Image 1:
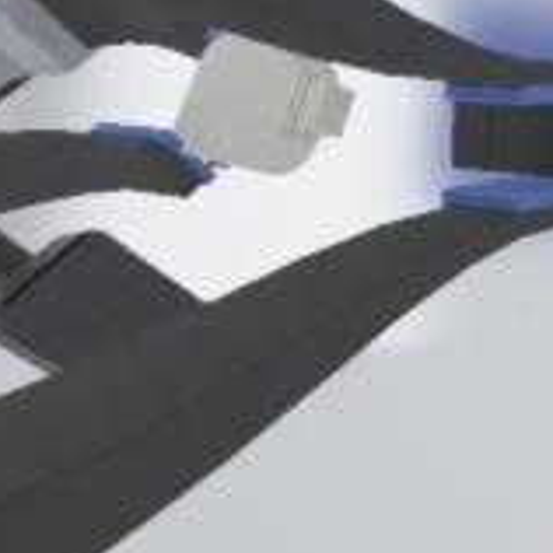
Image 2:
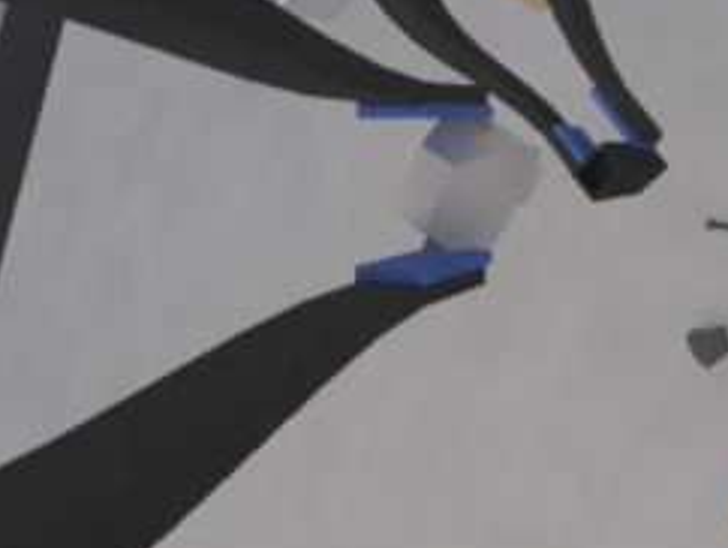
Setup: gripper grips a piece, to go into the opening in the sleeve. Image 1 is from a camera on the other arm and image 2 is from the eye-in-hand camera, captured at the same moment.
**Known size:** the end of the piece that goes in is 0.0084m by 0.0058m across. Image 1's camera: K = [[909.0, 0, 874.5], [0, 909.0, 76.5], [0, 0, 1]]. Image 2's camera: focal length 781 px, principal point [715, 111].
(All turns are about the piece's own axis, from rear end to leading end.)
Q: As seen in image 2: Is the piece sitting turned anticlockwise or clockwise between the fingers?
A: Clockwise
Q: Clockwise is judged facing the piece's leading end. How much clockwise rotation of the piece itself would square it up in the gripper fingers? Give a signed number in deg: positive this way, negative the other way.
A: 28
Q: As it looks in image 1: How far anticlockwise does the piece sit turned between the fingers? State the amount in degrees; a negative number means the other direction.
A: 28
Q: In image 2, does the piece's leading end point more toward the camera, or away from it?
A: Away
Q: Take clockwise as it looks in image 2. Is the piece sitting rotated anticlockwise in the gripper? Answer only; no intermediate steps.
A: No
